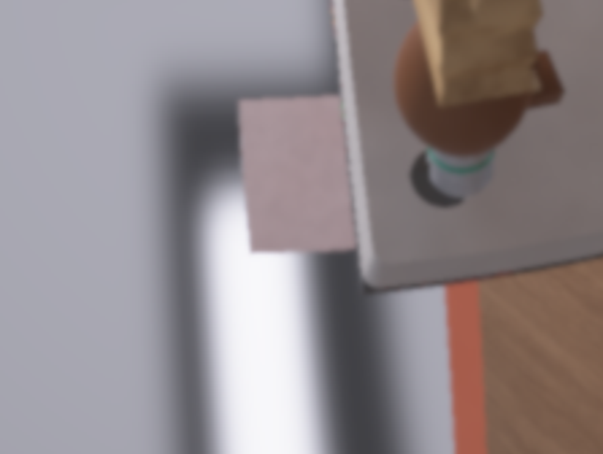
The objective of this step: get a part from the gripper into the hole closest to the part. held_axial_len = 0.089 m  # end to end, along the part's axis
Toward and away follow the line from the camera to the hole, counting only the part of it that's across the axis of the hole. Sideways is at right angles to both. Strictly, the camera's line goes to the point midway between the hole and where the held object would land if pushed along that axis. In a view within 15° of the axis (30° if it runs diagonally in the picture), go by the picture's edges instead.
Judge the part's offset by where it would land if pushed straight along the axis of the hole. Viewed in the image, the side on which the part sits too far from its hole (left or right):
Right
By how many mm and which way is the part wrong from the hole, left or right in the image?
3.4 mm right
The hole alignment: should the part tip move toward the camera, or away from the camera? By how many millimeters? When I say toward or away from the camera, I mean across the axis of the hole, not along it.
1.9 mm away
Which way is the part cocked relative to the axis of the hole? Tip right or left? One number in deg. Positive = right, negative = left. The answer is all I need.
15
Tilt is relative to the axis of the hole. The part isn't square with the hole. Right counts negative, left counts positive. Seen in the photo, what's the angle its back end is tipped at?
15°
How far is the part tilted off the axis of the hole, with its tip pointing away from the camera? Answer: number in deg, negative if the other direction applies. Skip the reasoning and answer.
-6
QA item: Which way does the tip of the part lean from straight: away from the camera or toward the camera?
The tip leans 6° toward the camera.
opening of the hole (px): (443, 176)
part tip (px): (461, 171)
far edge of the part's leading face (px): (473, 149)
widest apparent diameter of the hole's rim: 66 px
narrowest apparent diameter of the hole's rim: 60 px
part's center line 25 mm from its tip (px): (462, 108)
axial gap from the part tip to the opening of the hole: 12.3 mm
